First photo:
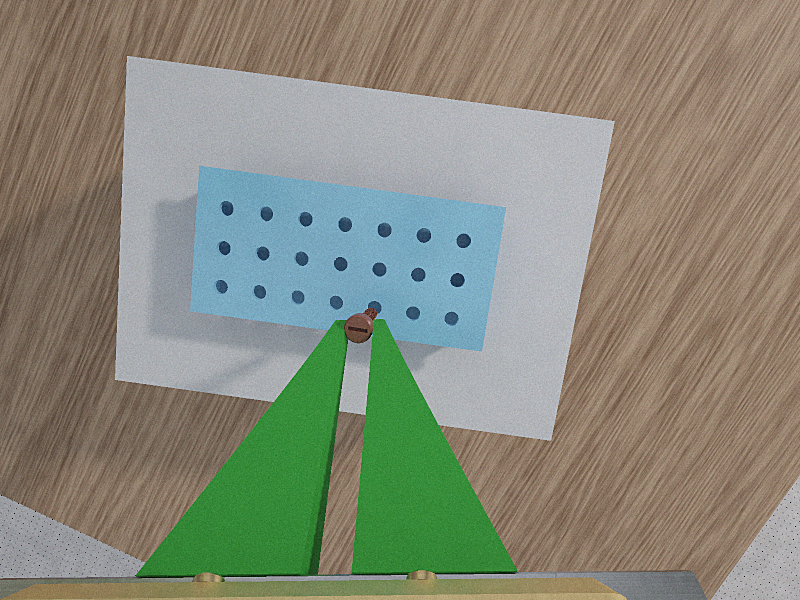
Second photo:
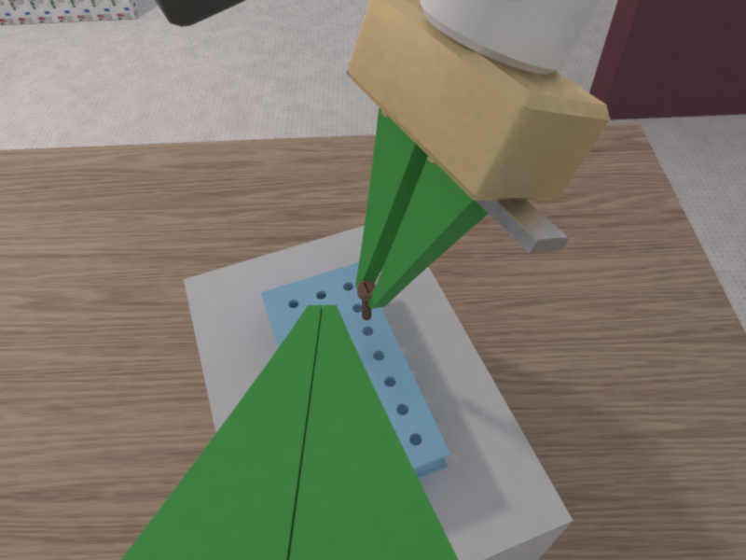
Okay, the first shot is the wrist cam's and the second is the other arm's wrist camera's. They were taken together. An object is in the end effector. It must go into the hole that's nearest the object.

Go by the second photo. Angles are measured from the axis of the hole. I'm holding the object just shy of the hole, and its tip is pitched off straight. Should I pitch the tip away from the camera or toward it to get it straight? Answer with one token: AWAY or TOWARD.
TOWARD
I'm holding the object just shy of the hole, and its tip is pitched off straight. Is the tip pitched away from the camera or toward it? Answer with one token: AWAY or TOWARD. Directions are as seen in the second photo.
AWAY
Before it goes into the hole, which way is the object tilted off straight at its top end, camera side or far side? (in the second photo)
Camera side
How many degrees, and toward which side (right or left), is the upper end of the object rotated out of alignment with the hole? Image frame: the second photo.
2° to the right
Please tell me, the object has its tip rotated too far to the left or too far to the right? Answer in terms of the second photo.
Too far to the left.
